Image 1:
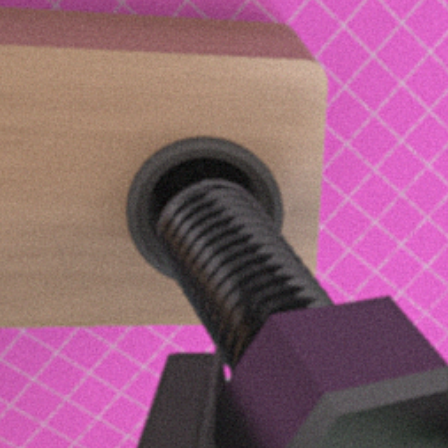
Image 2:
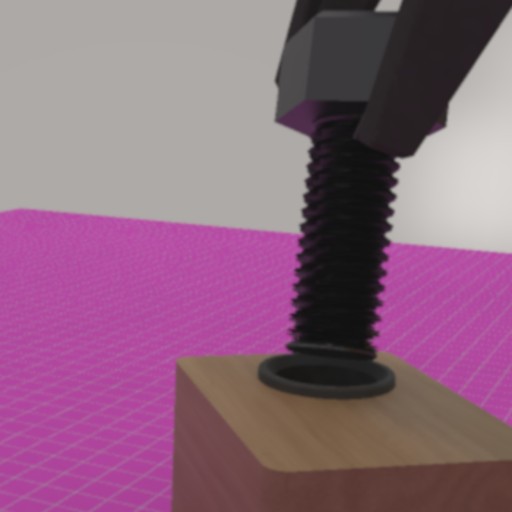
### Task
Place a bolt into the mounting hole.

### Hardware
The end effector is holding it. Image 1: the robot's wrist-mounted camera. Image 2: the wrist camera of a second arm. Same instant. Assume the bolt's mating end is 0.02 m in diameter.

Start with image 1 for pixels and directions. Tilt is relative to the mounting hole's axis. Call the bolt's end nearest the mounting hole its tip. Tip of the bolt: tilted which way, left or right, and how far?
15° to the left

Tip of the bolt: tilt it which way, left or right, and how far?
15° to the right

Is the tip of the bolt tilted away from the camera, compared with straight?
No

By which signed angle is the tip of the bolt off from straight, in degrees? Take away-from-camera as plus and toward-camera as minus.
-12°

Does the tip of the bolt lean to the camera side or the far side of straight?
It leans to the camera side, by 12°.

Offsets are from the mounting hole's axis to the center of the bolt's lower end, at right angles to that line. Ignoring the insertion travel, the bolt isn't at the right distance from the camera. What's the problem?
It's too far from the camera.
